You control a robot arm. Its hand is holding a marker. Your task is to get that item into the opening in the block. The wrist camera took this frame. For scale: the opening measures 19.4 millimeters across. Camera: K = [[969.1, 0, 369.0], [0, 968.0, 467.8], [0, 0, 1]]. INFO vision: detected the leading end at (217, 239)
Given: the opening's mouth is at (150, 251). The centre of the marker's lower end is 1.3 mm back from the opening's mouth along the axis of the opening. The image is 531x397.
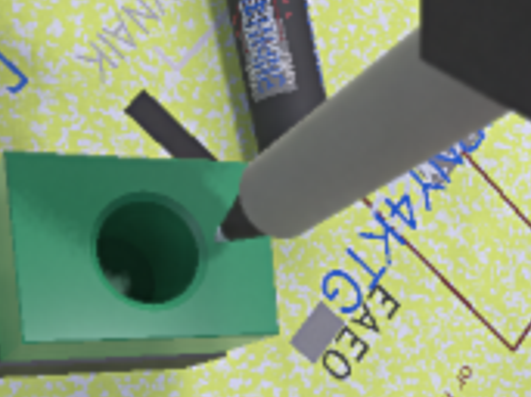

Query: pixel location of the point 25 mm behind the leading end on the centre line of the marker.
(272, 201)
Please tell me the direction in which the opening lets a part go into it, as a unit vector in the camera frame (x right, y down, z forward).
[-0.45, -0.01, 0.89]
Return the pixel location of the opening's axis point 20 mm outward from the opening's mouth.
(180, 228)
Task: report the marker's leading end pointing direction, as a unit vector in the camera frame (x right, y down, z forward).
[-0.50, 0.05, 0.86]
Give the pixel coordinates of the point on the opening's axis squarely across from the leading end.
(152, 250)
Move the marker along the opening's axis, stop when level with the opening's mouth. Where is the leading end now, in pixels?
(215, 240)
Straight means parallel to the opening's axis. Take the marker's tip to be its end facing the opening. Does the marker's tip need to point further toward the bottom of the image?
No
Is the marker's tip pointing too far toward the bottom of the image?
Yes
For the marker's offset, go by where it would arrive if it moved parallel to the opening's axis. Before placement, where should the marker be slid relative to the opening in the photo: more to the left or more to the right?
It should be slid more to the left.
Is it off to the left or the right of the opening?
right
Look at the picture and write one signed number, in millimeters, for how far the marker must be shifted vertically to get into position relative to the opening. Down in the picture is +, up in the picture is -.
+3.2 mm
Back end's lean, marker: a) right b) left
a
